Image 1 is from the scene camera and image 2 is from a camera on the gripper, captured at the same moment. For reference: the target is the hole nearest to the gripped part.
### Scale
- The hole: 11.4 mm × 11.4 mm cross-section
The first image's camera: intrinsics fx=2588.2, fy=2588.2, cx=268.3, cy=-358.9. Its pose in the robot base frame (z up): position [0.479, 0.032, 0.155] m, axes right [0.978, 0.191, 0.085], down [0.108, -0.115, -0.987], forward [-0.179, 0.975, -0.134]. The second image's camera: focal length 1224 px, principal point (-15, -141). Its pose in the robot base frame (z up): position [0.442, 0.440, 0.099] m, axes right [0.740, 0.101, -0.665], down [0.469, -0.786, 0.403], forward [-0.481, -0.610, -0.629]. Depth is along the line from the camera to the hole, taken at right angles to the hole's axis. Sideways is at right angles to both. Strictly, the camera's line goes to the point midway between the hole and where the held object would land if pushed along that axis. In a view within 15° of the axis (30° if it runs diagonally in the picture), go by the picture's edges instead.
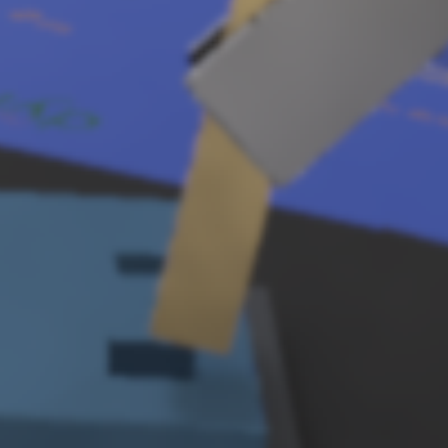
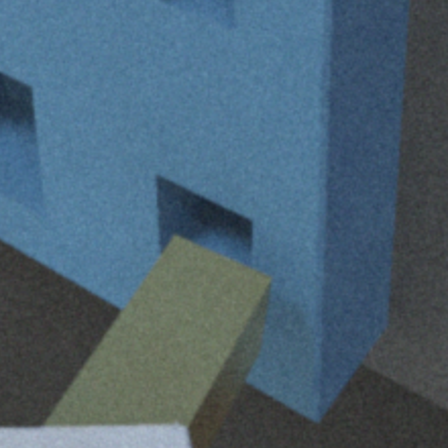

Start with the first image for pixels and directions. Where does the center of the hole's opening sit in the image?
(152, 359)
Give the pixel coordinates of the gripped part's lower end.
(190, 332)
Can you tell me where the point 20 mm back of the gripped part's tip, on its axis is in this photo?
(229, 179)
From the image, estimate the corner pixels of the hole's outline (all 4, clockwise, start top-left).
(106, 339), (195, 343), (200, 380), (108, 376)
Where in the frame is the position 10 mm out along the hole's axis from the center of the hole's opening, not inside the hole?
(158, 283)
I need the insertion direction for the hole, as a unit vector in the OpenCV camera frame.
[-0.09, 0.99, 0.13]
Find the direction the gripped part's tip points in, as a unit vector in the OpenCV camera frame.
[-0.24, 0.97, 0.05]
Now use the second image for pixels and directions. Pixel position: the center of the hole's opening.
(203, 238)
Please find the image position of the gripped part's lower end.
(217, 293)
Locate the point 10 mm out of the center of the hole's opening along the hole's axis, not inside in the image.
(146, 300)
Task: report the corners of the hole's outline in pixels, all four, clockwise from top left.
(155, 173), (252, 220), (252, 304), (159, 254)
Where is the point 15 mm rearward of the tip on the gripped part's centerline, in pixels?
(151, 402)
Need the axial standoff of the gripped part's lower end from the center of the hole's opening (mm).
4 mm
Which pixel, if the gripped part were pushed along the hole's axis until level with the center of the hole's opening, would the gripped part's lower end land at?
(240, 266)
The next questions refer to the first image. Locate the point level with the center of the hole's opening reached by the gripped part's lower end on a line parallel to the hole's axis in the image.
(187, 365)
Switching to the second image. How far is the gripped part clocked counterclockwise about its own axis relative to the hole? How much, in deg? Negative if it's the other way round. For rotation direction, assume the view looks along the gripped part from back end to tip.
-5
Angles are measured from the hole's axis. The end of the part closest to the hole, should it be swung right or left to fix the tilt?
It should be swung right.
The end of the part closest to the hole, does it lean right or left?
It leans left.
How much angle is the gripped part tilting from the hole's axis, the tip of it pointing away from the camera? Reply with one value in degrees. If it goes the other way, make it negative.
8
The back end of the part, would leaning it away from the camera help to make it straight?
Yes
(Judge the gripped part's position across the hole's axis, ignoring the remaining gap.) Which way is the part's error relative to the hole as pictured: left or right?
Right
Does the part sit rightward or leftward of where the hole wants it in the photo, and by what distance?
Rightward, 4 mm
